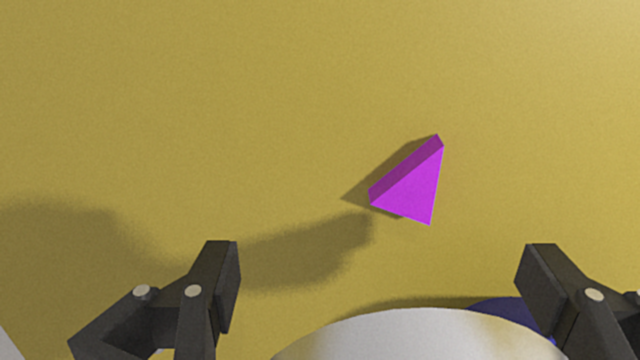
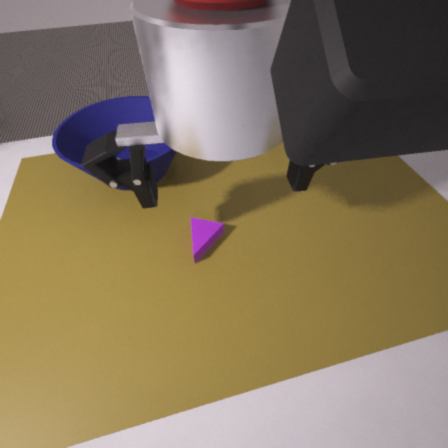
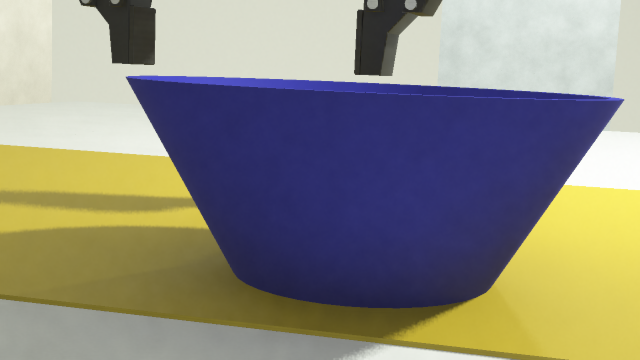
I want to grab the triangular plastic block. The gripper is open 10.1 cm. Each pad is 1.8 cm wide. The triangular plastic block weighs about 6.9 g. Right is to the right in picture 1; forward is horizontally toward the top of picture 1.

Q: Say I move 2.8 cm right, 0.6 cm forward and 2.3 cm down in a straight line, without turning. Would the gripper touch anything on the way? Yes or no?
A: No
